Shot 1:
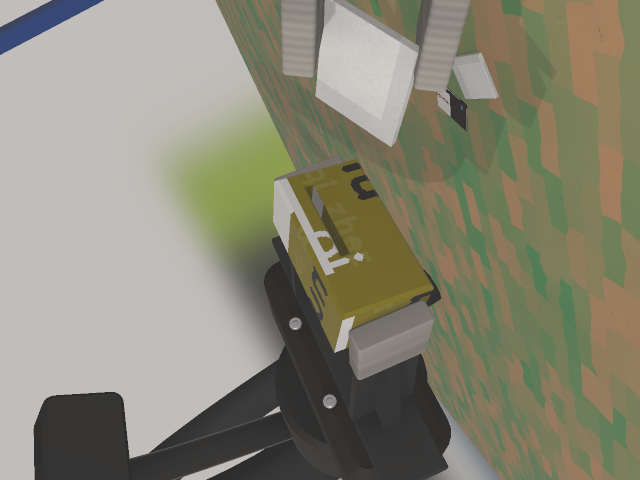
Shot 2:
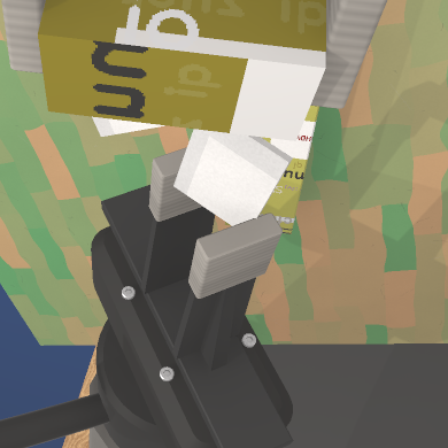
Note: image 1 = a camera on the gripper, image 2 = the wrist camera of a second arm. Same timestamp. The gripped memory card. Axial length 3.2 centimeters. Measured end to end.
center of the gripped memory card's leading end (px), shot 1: (354, 119)

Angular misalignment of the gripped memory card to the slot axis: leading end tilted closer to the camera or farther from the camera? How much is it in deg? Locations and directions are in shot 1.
8.2° farther
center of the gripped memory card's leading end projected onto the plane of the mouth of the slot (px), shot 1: (344, 176)
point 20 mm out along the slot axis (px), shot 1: (334, 168)

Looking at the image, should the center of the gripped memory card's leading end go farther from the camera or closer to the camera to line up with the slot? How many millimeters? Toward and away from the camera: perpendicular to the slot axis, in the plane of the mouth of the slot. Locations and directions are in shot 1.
15.4 mm closer

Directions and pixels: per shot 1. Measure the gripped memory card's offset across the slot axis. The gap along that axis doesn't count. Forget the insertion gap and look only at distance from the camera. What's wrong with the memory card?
Too far from the camera.

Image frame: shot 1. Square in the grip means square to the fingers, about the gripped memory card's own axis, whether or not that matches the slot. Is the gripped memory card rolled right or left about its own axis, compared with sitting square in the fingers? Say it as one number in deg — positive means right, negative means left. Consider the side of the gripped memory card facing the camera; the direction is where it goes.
-31.2
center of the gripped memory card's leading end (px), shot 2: (247, 131)
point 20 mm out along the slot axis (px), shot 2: (194, 157)
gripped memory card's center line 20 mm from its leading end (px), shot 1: (365, 63)
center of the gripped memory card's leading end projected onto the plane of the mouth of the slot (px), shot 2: (267, 62)

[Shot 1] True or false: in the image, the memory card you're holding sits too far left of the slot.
False

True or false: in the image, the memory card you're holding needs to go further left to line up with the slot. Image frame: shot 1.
True

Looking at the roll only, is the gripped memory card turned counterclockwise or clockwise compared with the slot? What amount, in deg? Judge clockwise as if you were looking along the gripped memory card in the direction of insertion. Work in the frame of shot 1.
28.7° counterclockwise

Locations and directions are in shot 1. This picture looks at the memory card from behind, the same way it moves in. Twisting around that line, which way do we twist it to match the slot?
Clockwise.
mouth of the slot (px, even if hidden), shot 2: (205, 97)
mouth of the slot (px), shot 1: (326, 217)
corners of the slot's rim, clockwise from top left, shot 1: (305, 185), (313, 183), (350, 252), (341, 255)
